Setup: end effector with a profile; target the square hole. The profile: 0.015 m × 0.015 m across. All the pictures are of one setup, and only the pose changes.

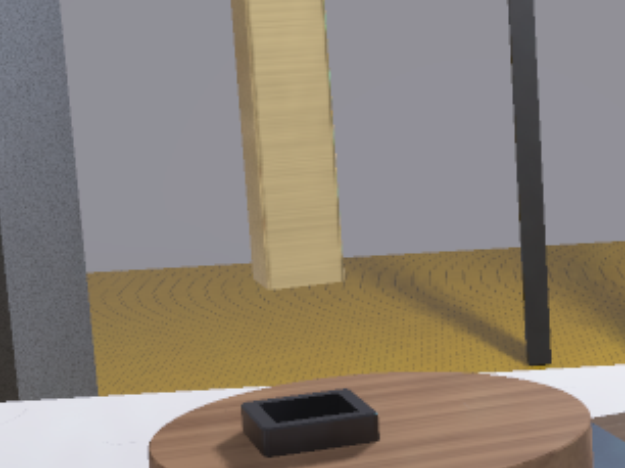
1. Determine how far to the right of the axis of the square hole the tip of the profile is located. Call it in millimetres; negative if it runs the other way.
0.0
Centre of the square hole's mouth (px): (308, 407)
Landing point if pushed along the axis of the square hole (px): (308, 407)

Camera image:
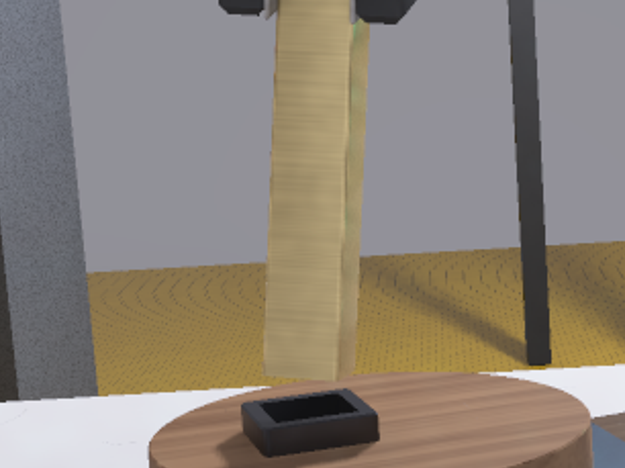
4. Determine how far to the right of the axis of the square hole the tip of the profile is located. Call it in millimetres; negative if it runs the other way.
0.8
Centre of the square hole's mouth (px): (308, 407)
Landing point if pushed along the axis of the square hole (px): (312, 409)

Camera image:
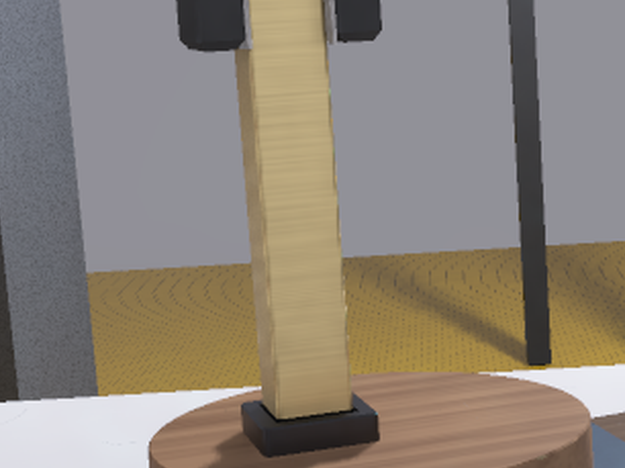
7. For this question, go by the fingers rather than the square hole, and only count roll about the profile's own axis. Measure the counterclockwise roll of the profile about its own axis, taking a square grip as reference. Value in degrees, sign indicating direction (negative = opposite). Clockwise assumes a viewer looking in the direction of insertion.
0.0
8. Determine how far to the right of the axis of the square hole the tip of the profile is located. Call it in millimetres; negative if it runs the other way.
-0.1
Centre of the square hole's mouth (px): (308, 407)
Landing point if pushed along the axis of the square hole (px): (307, 407)

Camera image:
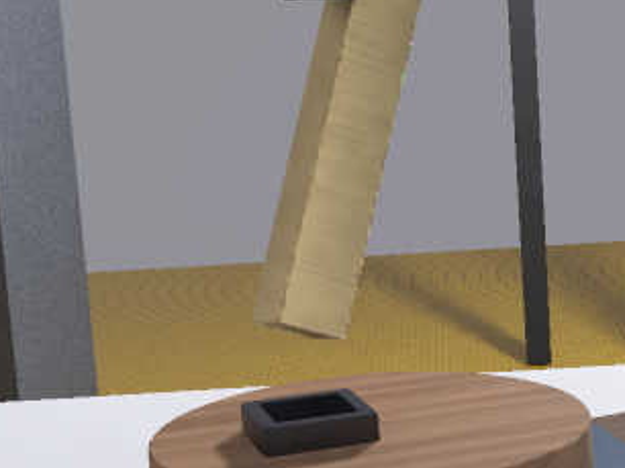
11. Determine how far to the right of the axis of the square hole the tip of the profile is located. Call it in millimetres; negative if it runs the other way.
-0.9
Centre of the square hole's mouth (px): (308, 407)
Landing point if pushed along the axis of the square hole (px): (303, 402)

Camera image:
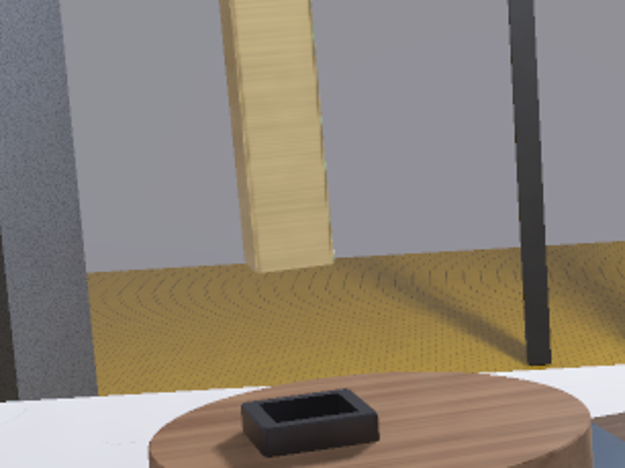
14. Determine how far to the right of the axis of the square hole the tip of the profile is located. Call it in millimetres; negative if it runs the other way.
-1.5
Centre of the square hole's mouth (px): (308, 407)
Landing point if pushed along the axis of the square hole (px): (300, 410)
